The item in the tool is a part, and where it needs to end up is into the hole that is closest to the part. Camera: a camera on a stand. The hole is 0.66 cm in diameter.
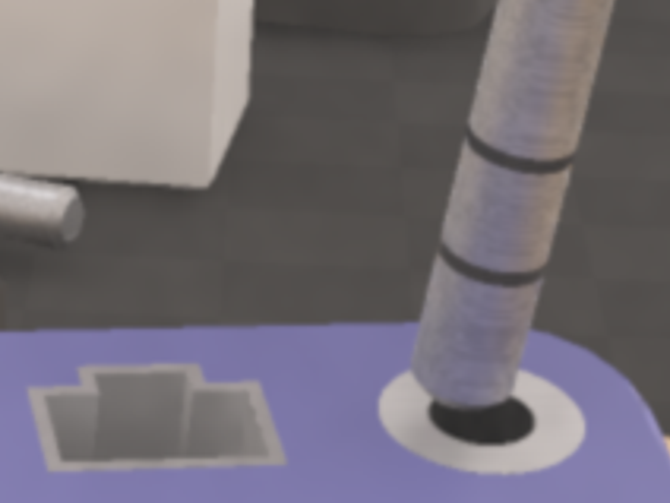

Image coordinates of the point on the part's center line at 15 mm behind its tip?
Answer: (513,170)
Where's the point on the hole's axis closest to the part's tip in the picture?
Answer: (485,388)
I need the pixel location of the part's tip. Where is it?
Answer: (458,389)
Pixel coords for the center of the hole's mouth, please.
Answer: (481,417)
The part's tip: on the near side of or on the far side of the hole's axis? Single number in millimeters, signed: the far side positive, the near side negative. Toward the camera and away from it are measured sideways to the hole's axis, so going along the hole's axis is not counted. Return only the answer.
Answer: -0.6
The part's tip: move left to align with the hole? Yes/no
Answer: no
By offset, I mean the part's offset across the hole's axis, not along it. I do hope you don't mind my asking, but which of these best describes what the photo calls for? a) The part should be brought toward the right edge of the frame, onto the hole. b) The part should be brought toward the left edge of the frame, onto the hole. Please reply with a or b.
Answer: a
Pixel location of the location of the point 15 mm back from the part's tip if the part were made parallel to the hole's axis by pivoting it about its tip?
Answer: (488,170)
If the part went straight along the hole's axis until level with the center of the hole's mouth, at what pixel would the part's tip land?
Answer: (454,418)
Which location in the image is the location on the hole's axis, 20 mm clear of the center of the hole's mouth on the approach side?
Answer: (522,124)
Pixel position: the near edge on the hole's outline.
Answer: (477,446)
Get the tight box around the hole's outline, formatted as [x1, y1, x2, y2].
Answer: [427, 387, 535, 447]
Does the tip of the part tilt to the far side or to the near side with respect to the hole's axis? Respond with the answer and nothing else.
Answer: near side
